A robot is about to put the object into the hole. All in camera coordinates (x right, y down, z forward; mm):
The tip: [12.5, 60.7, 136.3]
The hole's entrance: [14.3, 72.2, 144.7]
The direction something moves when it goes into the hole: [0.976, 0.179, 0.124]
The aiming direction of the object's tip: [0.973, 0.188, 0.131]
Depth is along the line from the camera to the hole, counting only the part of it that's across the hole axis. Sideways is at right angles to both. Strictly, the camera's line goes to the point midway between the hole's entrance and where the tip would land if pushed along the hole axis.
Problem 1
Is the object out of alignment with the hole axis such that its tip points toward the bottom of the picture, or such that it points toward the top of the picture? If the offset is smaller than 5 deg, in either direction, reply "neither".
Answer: neither
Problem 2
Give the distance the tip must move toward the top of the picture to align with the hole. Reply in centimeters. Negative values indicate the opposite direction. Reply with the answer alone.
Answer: -0.67
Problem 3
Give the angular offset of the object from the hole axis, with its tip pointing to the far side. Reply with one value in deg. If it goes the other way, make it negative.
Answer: 1
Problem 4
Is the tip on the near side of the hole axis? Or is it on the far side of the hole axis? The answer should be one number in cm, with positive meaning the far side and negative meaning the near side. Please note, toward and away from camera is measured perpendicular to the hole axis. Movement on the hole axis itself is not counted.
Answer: -1.17
